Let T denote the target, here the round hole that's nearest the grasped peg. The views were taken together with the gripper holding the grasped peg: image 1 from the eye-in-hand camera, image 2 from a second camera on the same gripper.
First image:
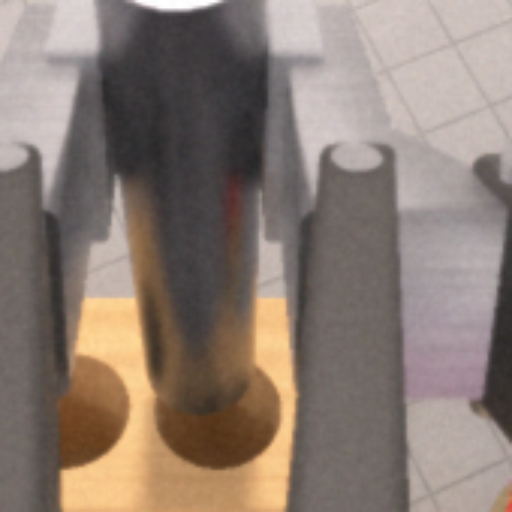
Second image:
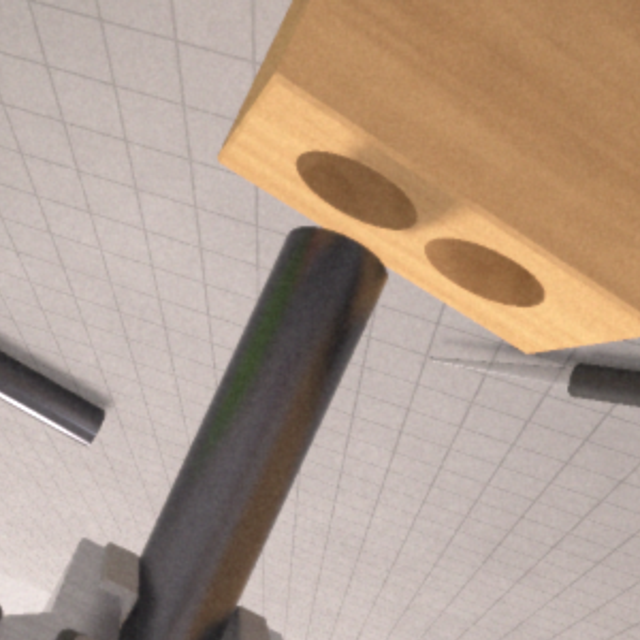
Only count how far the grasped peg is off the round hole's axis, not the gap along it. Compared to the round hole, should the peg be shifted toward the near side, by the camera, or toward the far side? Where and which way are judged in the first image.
Toward the near side, 3.6 mm.
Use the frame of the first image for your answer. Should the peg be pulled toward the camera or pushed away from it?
pulled
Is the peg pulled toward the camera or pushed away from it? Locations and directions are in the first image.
pushed
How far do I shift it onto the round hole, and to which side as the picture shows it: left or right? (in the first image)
2.9 mm to the right
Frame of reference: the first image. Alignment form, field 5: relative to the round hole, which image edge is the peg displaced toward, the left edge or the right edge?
Left edge
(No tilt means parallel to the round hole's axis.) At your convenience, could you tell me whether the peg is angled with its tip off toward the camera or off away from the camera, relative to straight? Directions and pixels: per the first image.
Away
